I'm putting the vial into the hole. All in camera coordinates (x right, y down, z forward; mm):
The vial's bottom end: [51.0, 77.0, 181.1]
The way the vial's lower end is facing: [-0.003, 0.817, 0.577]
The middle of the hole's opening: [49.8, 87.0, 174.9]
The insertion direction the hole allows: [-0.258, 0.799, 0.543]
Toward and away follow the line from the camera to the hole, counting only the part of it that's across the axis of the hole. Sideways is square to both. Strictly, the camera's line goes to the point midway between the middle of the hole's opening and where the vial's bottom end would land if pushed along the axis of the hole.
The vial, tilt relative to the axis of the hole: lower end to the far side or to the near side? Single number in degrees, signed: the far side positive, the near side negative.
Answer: 10.8

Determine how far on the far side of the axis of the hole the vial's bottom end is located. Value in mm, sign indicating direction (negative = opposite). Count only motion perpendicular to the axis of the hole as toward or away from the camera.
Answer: 7.9

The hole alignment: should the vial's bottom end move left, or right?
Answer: Right

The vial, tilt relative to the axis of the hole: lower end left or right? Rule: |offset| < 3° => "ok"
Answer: Right
